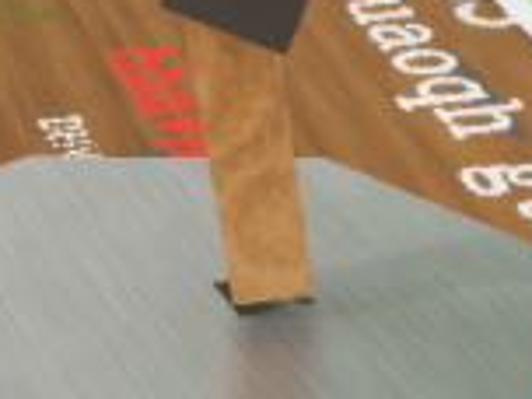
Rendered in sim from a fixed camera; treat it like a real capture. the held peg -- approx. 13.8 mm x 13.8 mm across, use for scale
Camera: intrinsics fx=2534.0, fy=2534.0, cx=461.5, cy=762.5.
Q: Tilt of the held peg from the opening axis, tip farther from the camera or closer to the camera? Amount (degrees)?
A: farther, 3 degrees
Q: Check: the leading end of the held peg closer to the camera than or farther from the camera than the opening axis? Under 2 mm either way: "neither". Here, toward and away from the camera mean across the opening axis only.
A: closer
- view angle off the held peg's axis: 61 degrees
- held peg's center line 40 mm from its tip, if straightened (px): (266, 63)
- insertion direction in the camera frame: [-0.02, 0.80, 0.60]
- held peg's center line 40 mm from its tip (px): (237, 70)
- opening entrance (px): (264, 292)
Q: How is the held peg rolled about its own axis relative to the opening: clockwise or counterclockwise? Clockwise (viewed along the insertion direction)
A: clockwise
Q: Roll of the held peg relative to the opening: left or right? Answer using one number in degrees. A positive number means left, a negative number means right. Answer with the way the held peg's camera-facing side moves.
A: +21
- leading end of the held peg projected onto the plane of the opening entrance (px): (273, 305)
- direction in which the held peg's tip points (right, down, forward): [0.10, 0.76, 0.64]
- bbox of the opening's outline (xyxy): [211, 269, 317, 317]
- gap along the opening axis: 4 mm
